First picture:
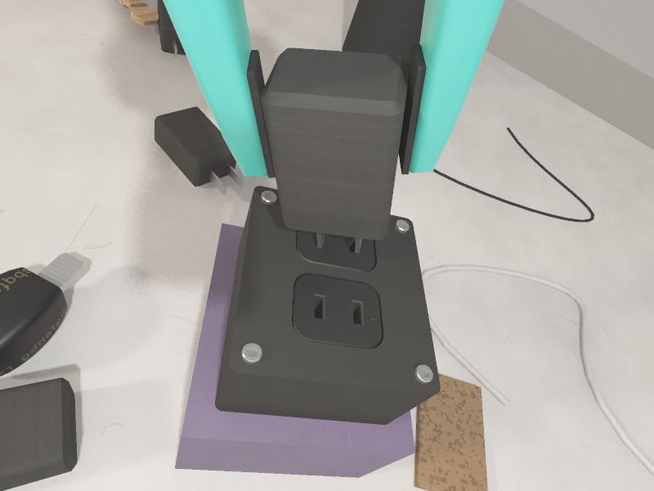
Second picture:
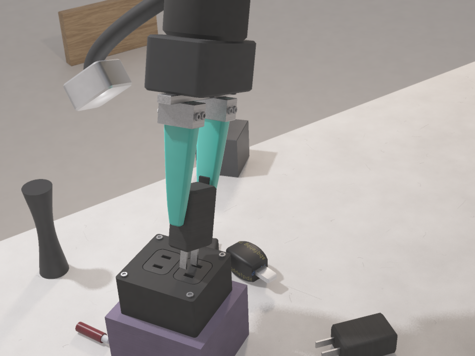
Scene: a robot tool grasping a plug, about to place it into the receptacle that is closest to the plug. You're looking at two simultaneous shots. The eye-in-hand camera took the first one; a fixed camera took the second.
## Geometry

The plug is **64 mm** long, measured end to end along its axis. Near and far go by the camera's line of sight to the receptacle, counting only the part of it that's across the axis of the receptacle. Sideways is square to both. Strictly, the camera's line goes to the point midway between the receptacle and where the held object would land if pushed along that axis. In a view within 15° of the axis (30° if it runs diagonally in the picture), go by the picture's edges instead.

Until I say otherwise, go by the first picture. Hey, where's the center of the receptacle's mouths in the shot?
[336, 239]
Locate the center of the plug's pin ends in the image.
[339, 243]
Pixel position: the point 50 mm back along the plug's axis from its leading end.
[337, 124]
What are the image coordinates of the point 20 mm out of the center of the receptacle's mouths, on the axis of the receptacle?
[357, 202]
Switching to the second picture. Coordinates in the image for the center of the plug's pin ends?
[188, 266]
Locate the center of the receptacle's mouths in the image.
[193, 270]
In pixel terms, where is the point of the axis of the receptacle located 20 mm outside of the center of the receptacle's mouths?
[191, 249]
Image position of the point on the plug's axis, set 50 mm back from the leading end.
[193, 204]
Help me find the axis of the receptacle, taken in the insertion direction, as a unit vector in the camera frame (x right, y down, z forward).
[0.03, 0.85, 0.53]
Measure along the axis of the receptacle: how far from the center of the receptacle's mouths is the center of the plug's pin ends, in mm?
2.6 mm
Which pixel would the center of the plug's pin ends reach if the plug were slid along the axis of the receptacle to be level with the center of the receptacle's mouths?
[188, 269]
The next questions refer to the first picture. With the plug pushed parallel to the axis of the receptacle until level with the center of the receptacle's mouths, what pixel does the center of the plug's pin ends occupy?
[337, 248]
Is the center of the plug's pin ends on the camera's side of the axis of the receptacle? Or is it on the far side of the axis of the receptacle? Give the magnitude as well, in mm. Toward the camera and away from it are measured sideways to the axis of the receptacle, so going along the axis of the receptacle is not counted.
camera's side, 3.3 mm
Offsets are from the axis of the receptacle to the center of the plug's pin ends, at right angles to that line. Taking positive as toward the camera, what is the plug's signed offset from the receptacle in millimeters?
+3.3 mm
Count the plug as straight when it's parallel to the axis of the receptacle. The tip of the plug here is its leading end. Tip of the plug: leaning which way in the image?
Right
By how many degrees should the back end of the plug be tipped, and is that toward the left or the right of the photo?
17°, toward the right.
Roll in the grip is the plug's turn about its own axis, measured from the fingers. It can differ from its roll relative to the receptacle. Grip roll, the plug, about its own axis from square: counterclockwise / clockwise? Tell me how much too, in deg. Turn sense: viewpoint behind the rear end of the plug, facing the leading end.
clockwise, 11°
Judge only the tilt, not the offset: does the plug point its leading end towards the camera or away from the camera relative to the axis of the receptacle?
away
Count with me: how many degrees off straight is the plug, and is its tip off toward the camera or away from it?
10 degrees, away from the camera.
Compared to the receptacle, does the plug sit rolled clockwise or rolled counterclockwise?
clockwise
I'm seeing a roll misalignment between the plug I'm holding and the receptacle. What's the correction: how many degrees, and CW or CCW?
11° CCW
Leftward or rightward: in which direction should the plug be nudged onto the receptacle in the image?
Leftward
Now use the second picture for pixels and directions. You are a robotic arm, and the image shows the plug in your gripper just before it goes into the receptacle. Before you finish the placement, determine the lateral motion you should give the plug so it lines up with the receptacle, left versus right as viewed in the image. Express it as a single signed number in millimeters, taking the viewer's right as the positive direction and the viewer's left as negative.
+3.2 mm
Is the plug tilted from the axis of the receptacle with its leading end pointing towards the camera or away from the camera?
towards
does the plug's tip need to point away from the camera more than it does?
yes
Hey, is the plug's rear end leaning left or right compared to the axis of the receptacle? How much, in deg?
right, 9°
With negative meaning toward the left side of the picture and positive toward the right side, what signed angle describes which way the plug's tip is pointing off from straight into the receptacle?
-9°
